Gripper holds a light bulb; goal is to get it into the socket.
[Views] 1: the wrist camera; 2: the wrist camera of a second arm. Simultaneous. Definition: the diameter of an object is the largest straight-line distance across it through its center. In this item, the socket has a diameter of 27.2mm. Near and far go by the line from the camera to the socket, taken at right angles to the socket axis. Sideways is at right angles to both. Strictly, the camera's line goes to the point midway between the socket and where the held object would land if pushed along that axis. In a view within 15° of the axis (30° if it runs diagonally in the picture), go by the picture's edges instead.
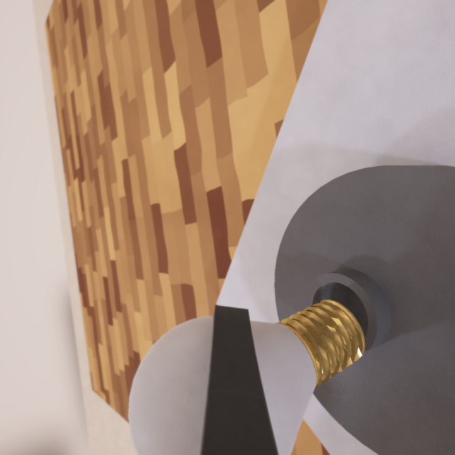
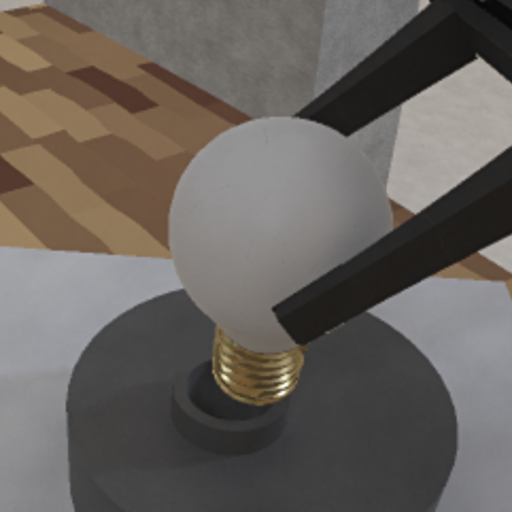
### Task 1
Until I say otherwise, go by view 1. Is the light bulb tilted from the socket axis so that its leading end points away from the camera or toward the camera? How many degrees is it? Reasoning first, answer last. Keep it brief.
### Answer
Leading end at [339, 328]
50 mm back along its center line: [234, 389]
If it were straight, that would be at [242, 371]
The difference has a component of 16.8 px away from the camera
At about 1.68 px/mm, that's 16.8 / 1.68 = 10.0 mm
Its back end leans asin(10.0 / 50) = 12° that way, so its leading end points toward the camera
=> Toward, 12°

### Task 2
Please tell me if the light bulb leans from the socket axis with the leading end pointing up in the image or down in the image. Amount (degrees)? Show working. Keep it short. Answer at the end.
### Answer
Leading end at [339, 328]
50 mm back along its center line: [234, 389]
If it were straight, that would be at [242, 371]
The difference has a component of 15.3 px down in the image
At about 3.35 px/mm, that's 15.3 / 3.35 = 4.6 mm
Its back end leans asin(4.6 / 50) = 5° that way, so its leading end points up in the image
=> Up, 5°

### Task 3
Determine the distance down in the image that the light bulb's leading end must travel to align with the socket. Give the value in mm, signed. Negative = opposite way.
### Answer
-5.3

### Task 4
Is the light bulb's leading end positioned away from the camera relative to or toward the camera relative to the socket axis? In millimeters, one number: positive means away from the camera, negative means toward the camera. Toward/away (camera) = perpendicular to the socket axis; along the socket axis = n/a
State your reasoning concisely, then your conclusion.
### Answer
View 1: leading end at [339, 328], socket at [338, 314]
View 2: leading end at [255, 370], socket at [231, 387]
Let g be the gap along the axis, d the offset away from view 1's camera, and s the offset downward in view 1
s ≈ 5.3 mm
In view 1 it looks 1.9 mm out along the axis: 0.65 g + 0.76 d - 0.02 s = 1.9
In view 2 it looks 6.0 mm out along the axis: 0.73 g - 0.64 d - 0.25 s = 6.0
Solving: g = 7.1 mm, d = -3.4 mm
=> -3.4
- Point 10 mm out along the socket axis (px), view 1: [323, 320]
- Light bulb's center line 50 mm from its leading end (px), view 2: [277, 252]
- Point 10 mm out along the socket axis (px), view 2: [235, 362]
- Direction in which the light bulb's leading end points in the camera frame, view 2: [0.00, 0.70, 0.71]
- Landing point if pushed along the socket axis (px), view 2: [252, 387]
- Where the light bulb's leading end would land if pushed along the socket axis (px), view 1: [350, 324]

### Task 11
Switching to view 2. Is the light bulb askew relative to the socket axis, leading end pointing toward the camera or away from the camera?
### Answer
Away

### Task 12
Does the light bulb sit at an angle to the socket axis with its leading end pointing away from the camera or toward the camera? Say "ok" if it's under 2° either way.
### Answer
Away
